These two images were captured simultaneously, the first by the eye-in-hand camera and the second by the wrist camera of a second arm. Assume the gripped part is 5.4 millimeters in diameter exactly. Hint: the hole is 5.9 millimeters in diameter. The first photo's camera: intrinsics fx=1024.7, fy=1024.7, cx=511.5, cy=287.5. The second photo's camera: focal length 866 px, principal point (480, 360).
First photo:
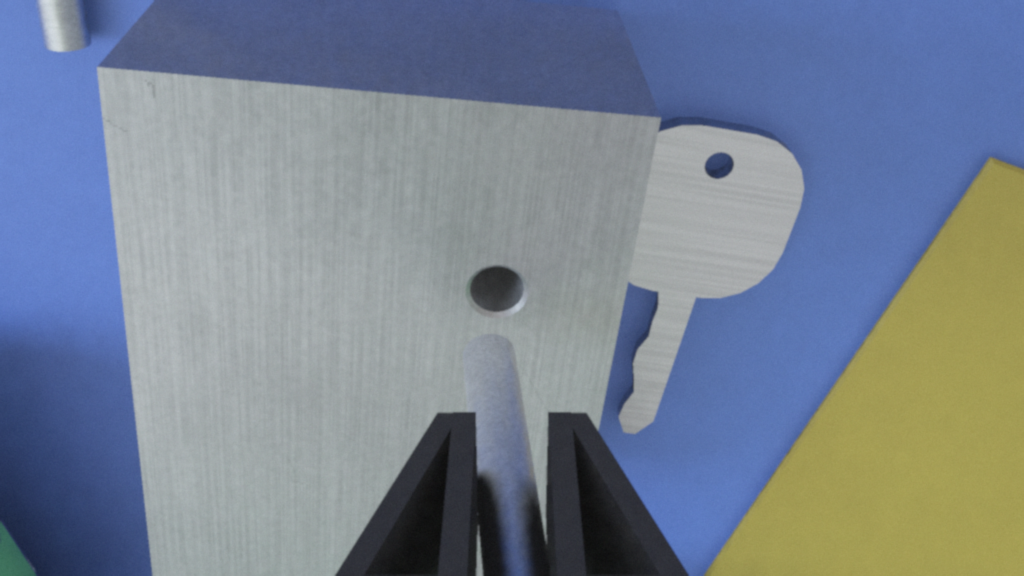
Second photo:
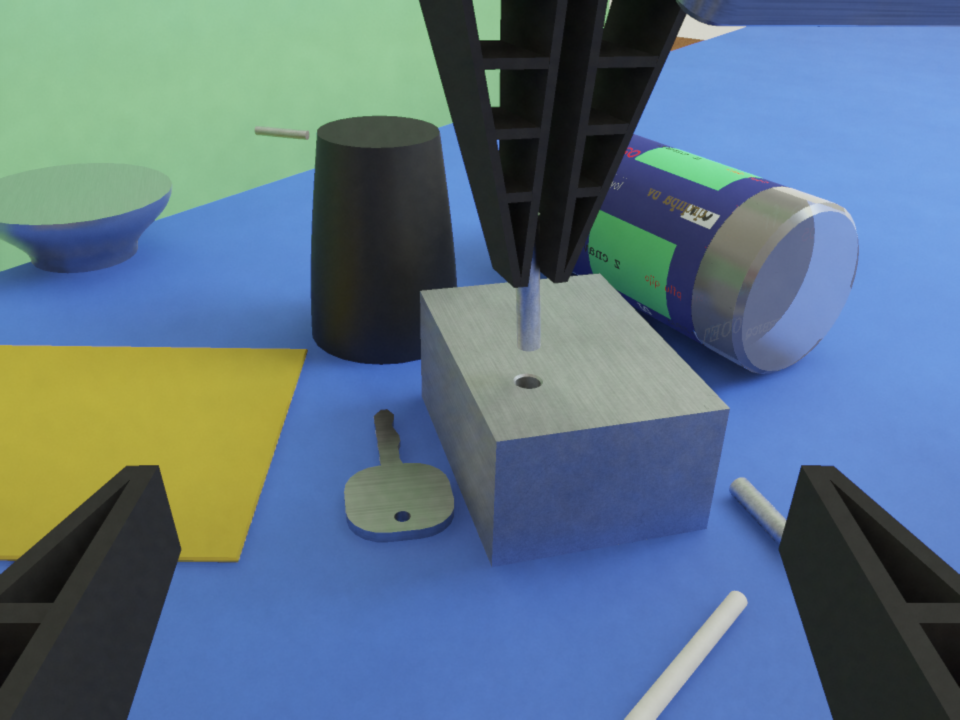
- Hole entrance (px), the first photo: (497, 291)
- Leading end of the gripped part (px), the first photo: (489, 354)
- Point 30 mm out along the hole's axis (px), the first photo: (505, 484)
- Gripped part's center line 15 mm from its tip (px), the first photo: (501, 454)
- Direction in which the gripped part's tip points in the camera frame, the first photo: [-0.10, -0.56, 0.83]
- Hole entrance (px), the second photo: (528, 381)
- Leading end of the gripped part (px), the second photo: (528, 345)
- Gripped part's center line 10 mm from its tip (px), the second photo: (528, 306)
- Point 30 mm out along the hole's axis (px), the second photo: (535, 261)
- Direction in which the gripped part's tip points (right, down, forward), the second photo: [0.04, 0.87, 0.49]
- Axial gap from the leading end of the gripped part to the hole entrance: 8 mm
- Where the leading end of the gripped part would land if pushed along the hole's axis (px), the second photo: (527, 374)
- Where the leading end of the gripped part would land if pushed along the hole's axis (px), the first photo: (487, 313)
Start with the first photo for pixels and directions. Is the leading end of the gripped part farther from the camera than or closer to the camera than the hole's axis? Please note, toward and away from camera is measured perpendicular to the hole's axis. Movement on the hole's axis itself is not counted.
Farther
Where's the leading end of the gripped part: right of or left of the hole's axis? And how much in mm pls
1 mm left
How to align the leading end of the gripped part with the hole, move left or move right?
Right
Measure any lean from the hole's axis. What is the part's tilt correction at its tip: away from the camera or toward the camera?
The tip needs 2° away from the camera.
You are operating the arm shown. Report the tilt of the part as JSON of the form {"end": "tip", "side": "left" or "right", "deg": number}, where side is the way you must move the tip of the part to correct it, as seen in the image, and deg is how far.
{"end": "tip", "side": "right", "deg": 3}
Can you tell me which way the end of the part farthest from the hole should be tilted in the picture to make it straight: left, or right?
Left
